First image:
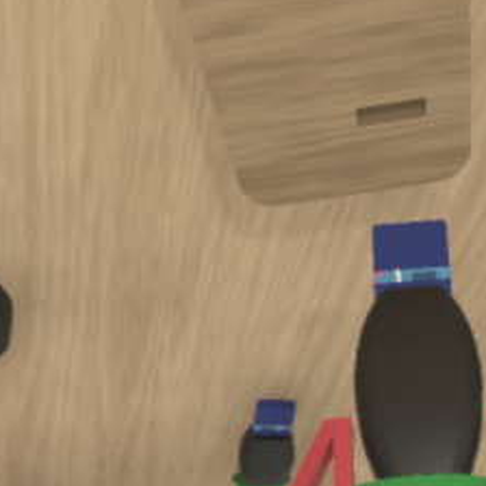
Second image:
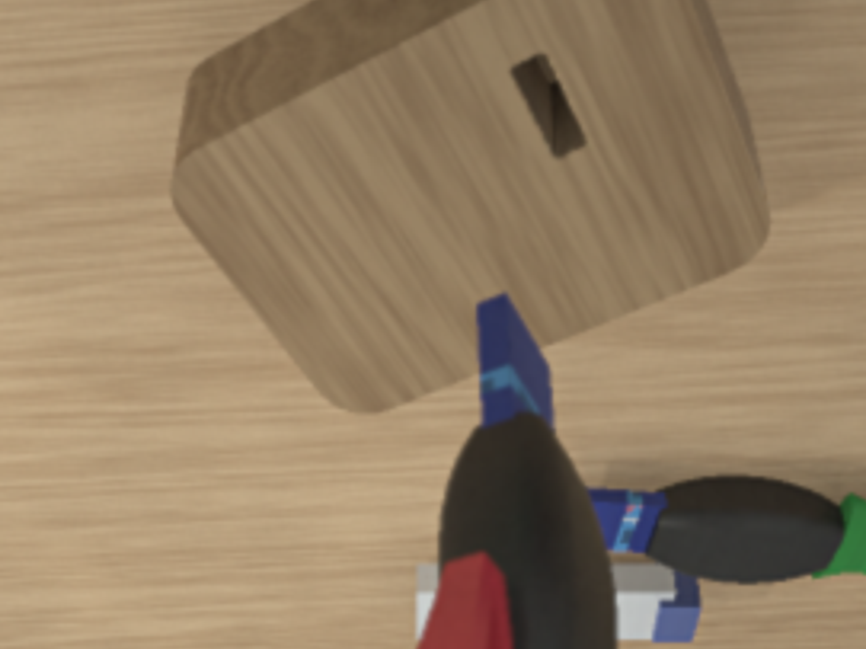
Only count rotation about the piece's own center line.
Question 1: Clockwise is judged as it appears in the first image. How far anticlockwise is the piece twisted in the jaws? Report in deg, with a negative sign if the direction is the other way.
0

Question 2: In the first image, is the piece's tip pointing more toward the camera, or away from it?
Away
